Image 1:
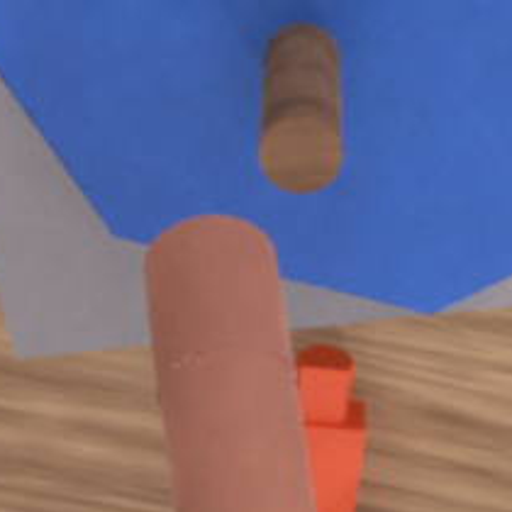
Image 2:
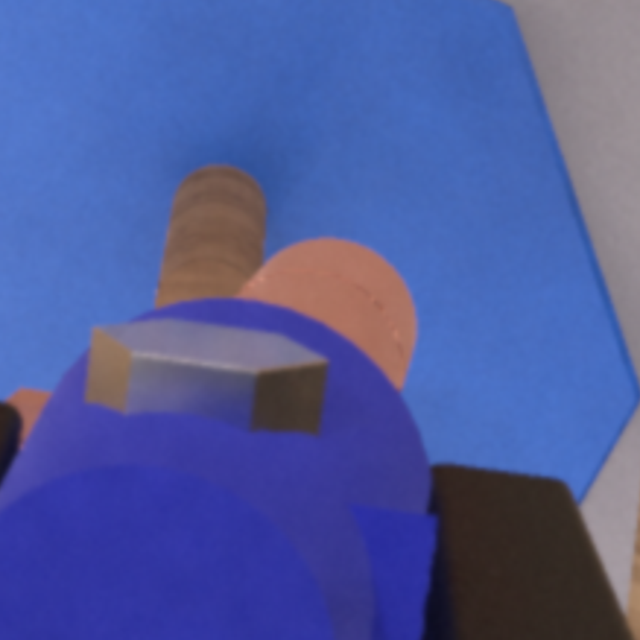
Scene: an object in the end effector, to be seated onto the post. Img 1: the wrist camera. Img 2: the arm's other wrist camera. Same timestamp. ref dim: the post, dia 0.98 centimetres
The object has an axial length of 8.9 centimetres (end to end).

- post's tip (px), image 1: [300, 155]
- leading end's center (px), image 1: [209, 264]
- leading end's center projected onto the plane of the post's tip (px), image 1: [214, 205]
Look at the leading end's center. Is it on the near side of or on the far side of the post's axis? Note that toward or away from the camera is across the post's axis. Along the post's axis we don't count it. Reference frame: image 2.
near side
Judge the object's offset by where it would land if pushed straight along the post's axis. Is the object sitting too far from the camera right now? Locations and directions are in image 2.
No
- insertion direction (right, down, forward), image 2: [-0.03, -0.43, 0.90]
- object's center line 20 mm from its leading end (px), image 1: [228, 396]
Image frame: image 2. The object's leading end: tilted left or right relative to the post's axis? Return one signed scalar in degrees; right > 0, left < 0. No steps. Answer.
+6
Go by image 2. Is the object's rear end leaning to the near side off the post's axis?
yes
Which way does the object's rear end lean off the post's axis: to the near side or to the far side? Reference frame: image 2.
near side
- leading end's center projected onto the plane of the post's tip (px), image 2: [327, 263]
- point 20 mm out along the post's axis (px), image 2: [196, 406]
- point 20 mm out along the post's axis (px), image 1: [298, 241]
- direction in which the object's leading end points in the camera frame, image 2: [0.06, -0.18, 0.98]
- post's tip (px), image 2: [207, 310]
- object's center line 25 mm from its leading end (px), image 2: [297, 380]
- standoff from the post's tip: 13.9 mm
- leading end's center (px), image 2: [328, 325]
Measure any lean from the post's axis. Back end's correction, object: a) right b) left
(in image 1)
b
